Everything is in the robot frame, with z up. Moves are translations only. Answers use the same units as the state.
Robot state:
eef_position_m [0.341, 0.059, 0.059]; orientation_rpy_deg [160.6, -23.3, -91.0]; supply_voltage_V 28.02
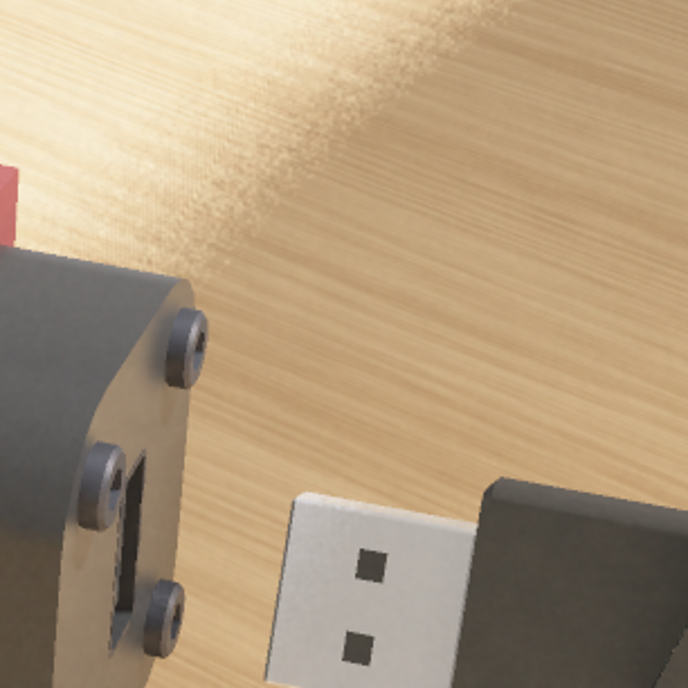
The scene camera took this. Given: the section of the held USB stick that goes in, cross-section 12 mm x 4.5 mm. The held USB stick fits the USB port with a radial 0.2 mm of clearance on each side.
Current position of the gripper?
[0.341, 0.059, 0.059]
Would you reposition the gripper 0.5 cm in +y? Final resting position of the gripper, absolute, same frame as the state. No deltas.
[0.341, 0.064, 0.059]
